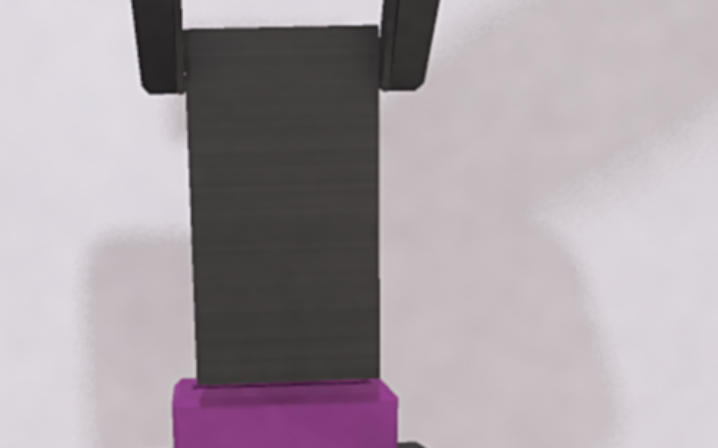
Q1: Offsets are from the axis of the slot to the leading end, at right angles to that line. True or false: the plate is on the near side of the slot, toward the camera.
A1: True
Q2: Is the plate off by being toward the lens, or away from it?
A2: Toward the lens, 15 mm.
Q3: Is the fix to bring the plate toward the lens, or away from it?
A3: Away from the lens, 15 mm.
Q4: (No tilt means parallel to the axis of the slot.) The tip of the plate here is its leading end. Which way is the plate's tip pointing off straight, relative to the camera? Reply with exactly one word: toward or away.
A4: toward
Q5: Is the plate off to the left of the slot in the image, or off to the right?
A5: It's off to the right.
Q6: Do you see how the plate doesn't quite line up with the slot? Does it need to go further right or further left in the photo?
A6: It needs to go further left.
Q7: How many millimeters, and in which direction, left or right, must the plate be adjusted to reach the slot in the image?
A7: 2 mm, left
